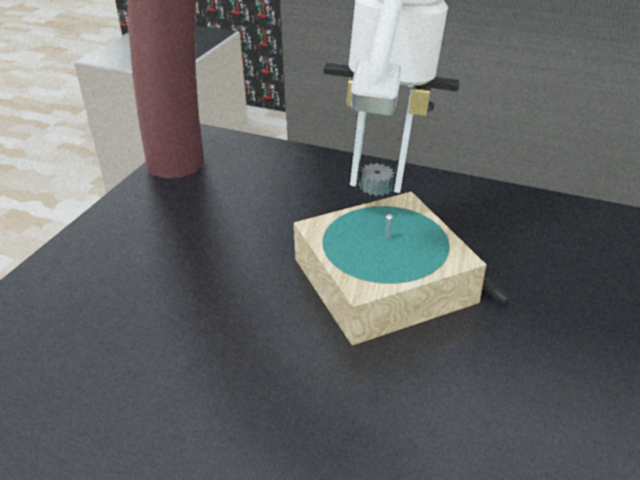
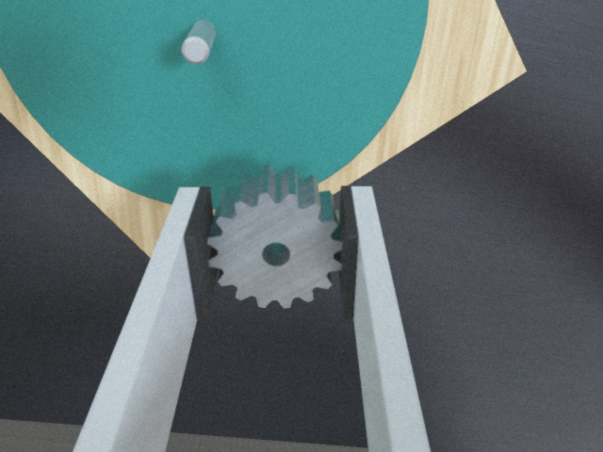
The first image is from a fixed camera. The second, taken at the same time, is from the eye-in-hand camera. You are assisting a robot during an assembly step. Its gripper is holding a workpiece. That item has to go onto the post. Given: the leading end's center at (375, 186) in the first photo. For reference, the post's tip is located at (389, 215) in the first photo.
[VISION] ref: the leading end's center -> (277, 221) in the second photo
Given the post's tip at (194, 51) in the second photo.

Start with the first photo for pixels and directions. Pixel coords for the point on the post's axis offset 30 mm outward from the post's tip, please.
(391, 186)
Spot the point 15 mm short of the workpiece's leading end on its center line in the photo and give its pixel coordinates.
(377, 172)
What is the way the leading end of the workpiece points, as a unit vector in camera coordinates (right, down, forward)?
[-0.03, 0.79, 0.61]
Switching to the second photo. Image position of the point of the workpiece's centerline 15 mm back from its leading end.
(276, 253)
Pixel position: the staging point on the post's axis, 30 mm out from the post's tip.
(177, 88)
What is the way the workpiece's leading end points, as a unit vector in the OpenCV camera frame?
[-0.02, -0.50, 0.87]
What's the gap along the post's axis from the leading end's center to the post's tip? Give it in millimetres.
2.4 mm
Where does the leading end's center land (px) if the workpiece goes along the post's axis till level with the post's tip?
(276, 217)
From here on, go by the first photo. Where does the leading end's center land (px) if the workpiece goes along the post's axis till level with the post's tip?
(375, 188)
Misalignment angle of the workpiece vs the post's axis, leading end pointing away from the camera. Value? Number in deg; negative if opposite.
0
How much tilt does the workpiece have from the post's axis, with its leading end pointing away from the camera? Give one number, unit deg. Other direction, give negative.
0
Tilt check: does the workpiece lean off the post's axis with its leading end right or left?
left
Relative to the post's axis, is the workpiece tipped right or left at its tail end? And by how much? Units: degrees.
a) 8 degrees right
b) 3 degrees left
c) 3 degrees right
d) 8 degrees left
c
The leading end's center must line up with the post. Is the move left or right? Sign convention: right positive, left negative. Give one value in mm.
13.4
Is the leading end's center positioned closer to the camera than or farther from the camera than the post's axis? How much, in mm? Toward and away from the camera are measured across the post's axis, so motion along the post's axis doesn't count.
farther, 42.8 mm
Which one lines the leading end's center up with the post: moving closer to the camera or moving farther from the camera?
closer
